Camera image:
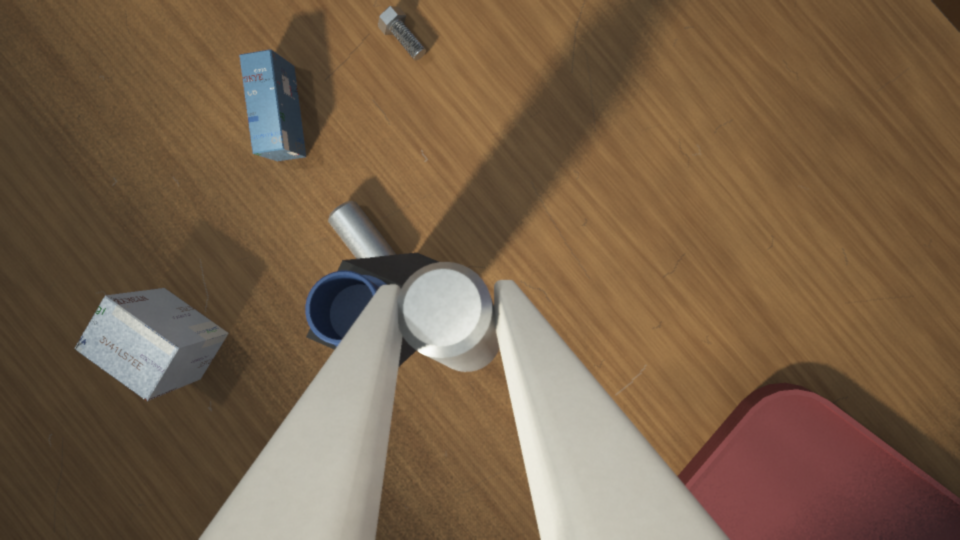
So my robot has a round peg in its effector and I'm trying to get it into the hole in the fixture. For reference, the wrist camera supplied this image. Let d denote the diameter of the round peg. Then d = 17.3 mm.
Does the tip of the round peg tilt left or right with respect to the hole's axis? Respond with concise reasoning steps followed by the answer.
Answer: Tip at (467, 337)
30 mm back along its center line: (451, 317)
If it were straight, that would be at (462, 330)
The difference has a component of 11.2 px left
At about 5.13 px/mm, that's 11.2 / 5.13 = 2.2 mm
Its back end leans asin(2.2 / 30) = 4° that way, so its tip points right
Answer: Right

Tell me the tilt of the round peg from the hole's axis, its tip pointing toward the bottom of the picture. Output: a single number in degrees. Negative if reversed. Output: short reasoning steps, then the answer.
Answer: Tip at (467, 337)
30 mm back along its center line: (451, 317)
If it were straight, that would be at (462, 330)
The difference has a component of 13.0 px toward the top of the picture
At about 5.15 px/mm, that's 13.0 / 5.15 = 2.5 mm
Its back end leans asin(2.5 / 30) = 5° that way, so its tip points toward the bottom of the picture
Answer: 5

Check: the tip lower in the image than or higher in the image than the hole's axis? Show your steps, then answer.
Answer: Tip at (467, 337), hole at (342, 307)
Gap along the axis ≈ 9.5 mm
Pushed straight in, it lands at (468, 338)
Its miss has a component of 31.7 px toward the bottom of the picture
Scale that way ≈ 3.72 px/mm
Offset = 31.7 / 3.72 = 8.5 mm
Answer: Lower

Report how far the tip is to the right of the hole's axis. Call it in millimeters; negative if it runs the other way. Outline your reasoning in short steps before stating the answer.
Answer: Tip at (467, 337), hole at (342, 307)
Gap along the axis ≈ 9.5 mm
Pushed straight in, it lands at (468, 338)
Its miss has a component of 127.6 px right
Scale that way ≈ 3.7 px/mm
Offset = 127.6 / 3.7 = 34.5 mm
Answer: 34.5
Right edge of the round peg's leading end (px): (494, 336)
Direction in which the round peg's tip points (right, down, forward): [0.09, 0.25, 0.96]
